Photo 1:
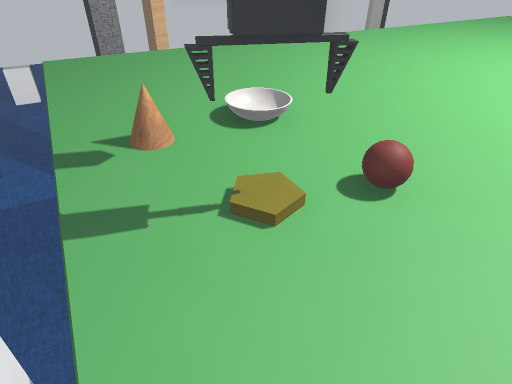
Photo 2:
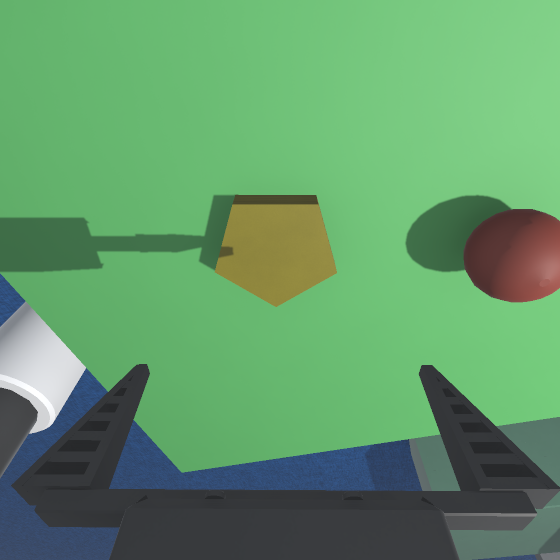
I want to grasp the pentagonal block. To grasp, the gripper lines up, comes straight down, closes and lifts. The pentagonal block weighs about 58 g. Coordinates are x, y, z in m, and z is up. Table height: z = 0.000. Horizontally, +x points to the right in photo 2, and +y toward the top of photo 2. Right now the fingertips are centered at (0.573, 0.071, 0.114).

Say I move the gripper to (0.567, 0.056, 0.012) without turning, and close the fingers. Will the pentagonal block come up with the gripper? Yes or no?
Yes

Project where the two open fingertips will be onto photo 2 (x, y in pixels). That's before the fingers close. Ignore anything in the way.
(192, 263) and (354, 262)
